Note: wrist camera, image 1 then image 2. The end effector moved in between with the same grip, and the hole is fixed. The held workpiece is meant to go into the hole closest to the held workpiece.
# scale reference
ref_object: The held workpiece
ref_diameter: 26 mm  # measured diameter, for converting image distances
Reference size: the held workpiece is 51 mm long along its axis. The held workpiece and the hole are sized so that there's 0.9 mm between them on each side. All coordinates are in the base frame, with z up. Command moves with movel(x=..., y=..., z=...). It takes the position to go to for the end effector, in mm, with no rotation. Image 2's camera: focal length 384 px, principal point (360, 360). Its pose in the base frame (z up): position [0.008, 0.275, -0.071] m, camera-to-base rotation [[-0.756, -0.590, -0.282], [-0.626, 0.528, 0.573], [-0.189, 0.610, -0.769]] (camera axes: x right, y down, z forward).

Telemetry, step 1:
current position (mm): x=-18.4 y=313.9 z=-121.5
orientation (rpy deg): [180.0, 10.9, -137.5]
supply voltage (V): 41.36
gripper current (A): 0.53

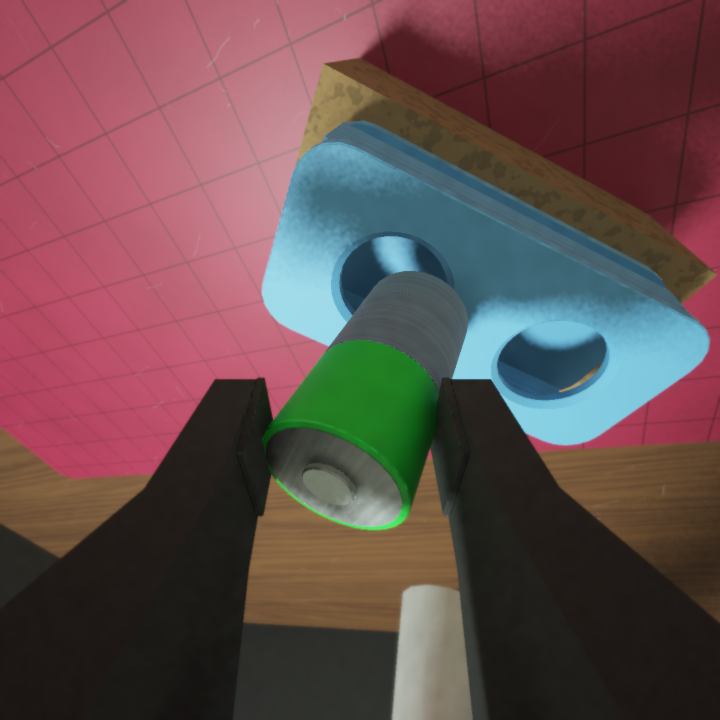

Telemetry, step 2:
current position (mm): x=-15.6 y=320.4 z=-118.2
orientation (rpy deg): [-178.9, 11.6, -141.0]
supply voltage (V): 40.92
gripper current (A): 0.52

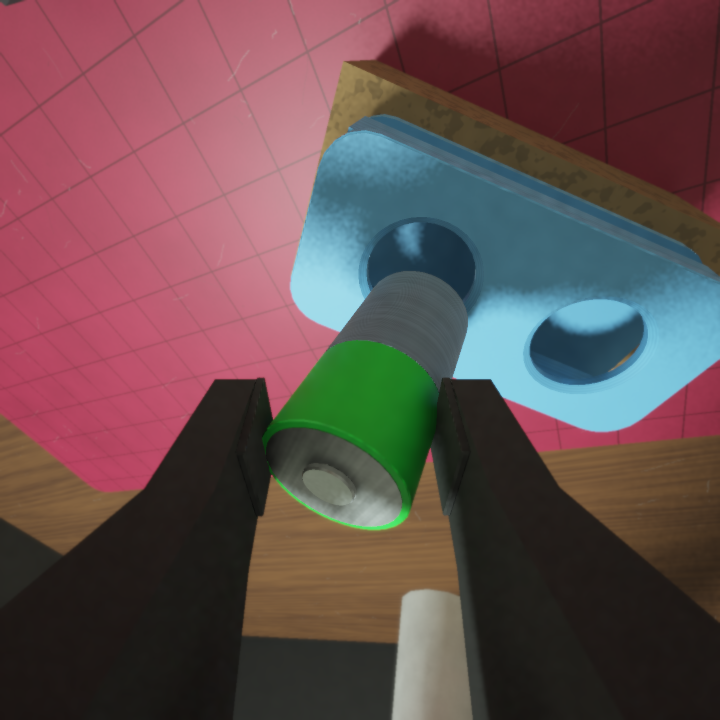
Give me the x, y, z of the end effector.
x=-15.6 y=320.4 z=-118.2
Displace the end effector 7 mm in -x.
movel(x=-22.6, y=320.4, z=-118.2)
